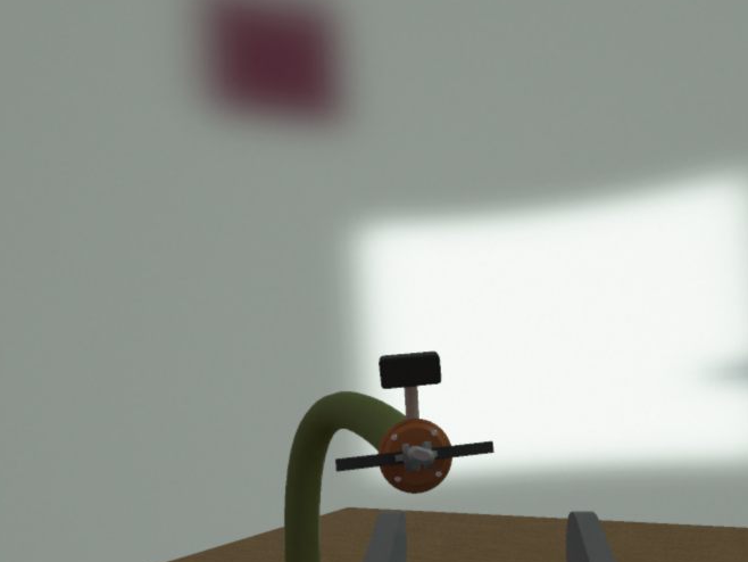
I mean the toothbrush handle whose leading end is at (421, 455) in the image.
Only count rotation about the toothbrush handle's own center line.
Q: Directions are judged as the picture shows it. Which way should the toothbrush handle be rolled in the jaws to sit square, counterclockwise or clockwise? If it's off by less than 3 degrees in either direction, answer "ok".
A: counterclockwise
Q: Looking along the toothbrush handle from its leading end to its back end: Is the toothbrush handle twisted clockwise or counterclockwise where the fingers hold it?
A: clockwise
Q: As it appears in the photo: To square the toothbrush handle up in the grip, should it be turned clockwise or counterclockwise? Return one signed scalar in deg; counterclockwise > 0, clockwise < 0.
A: +23
